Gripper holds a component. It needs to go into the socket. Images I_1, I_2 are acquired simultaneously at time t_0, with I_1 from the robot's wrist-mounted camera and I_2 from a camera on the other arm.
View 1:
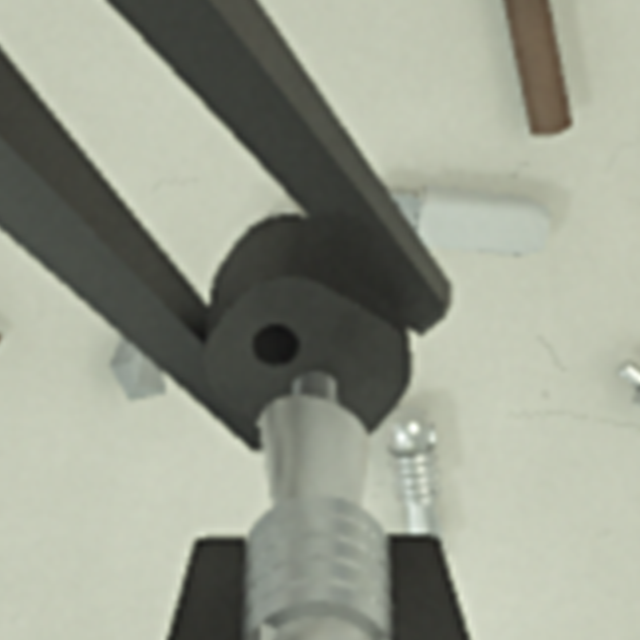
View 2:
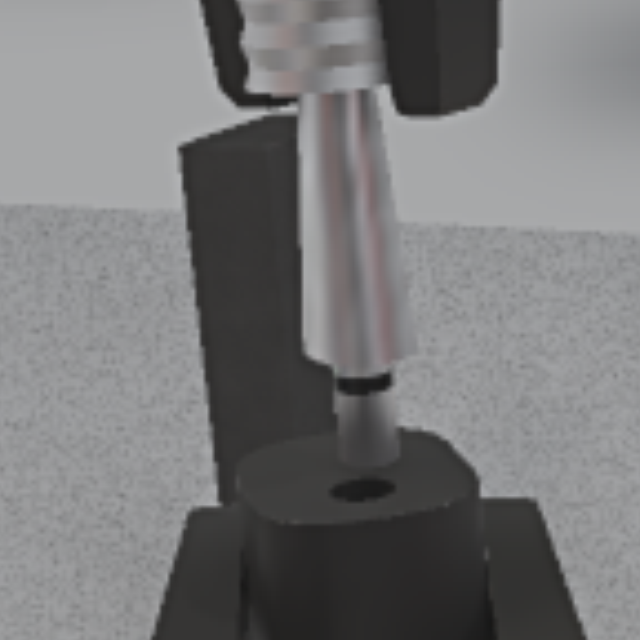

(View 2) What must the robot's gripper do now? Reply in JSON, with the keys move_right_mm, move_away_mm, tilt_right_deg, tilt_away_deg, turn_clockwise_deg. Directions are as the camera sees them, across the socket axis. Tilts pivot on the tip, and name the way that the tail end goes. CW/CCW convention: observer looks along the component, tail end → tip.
{"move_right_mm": -0.9, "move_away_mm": -6.9, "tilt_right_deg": 0, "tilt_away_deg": 0, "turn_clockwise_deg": 0}
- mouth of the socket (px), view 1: [275, 345]
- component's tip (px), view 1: [314, 389]
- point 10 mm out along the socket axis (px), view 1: [274, 392]
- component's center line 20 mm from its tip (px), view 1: [315, 489]
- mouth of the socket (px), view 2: [362, 489]
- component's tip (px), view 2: [370, 458]
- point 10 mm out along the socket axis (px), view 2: [351, 369]
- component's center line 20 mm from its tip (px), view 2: [348, 222]
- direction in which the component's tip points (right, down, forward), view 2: [0.10, 0.95, 0.30]
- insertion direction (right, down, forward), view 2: [0.10, 0.95, 0.30]
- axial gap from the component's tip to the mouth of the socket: 0.02 cm
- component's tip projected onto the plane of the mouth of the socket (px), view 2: [371, 460]
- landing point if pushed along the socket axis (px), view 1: [314, 388]
